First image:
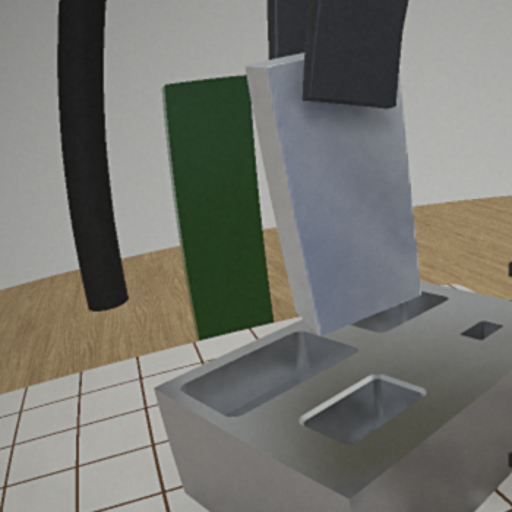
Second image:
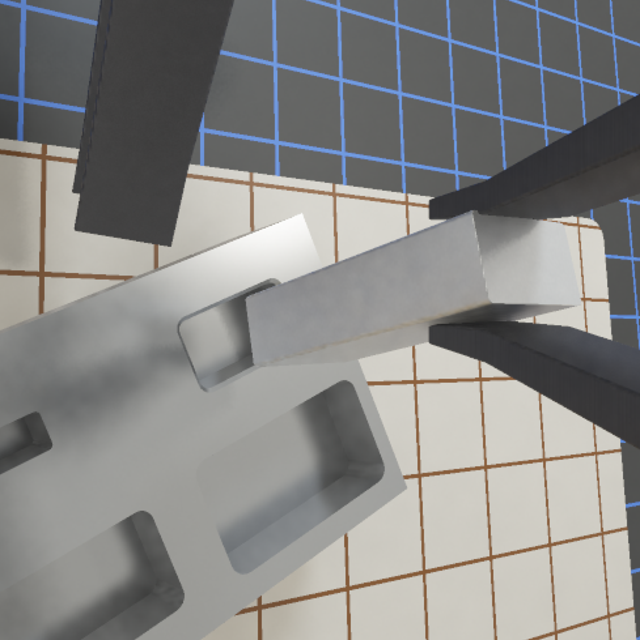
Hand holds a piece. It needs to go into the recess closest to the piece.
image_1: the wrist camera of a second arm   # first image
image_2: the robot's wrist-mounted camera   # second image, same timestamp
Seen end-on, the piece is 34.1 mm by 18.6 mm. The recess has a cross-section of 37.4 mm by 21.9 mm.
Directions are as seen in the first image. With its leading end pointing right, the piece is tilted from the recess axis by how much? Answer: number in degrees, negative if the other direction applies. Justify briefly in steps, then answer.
Leading end at (358, 302)
50 mm back along its center line: (332, 138)
If it were straight, that would be at (347, 132)
The difference has a component of 15.4 px left
At about 3.77 px/mm, that's 15.4 / 3.77 = 4.1 mm
Its back end leans asin(4.1 / 50) = 5° that way, so its leading end points right
=> 5
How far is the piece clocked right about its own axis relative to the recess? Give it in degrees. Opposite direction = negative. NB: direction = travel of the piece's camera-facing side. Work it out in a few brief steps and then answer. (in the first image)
Across its leading end, its midline runs from (306, 323) to (406, 283)
Matched to the recess, that would run from (318, 330) to (393, 277)
So it's rolled about 21° left
=> -21
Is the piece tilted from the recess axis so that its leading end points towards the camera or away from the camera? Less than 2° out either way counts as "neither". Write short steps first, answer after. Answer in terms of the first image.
If it were straight, the piece would be seen about 70° from end-on
It's seen about 60° from end-on
Its back end leans 70 - 60 = 10° towards the camera, so its leading end points away from the camera
=> away
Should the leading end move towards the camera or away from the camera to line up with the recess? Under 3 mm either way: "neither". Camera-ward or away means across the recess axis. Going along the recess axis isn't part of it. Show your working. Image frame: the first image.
The first image: leading end at (358, 302), recess at (364, 405)
The second image: leading end at (299, 330), recess at (242, 333)
Let g be the gap along the axis, d the offset away from the first image's camera, and s the offset to the right in the first image
s ≈ 0.6 mm
In the first image it looks 30.7 mm out along the axis: 0.86 g + 0.51 d = 30.7
In the second image it looks 1.2 mm across the axis (down is positive): 0.87 d - 0.49 s = 1.2
Solving: g = 34.7 mm, d = 1.7 mm
=> neither
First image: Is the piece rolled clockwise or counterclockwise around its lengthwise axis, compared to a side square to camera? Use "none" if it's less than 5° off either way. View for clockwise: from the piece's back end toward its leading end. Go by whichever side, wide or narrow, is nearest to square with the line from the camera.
counterclockwise
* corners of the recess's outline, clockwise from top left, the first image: (299, 420), (376, 374), (425, 391), (350, 443)
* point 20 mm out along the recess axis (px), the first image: (359, 349)
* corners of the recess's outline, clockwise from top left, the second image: (178, 323), (276, 279), (301, 341), (205, 391)
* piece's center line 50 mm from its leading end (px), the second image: (442, 287)
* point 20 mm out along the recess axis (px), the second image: (275, 329)
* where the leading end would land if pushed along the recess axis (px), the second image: (239, 337)
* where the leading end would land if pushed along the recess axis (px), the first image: (365, 402)
